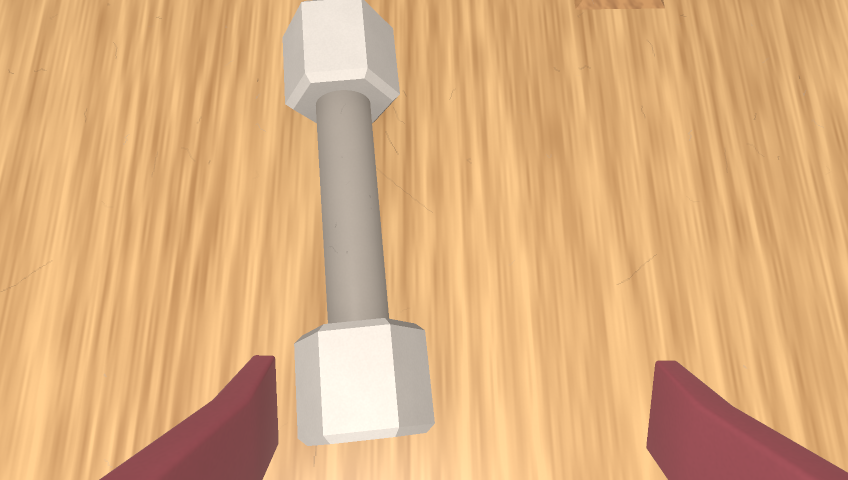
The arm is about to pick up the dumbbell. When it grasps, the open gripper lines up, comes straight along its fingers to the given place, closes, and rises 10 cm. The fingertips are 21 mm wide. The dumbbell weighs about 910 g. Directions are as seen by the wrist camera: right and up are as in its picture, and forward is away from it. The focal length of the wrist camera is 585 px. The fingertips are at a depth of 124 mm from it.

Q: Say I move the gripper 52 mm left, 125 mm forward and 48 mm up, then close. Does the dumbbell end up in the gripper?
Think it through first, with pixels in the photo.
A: Open fingertips: (229, 206) and (415, 208)
Their height above the table: 18 mm
Way in: clear.
The fingers overlap it by 24 mm from their tips.
Width at the pads: 24 mm
Once gripped, the pads press on it head-on.
Weight: about 910 g
Center of mass: (350, 210)
The pads can hold that.
Answer: Yes
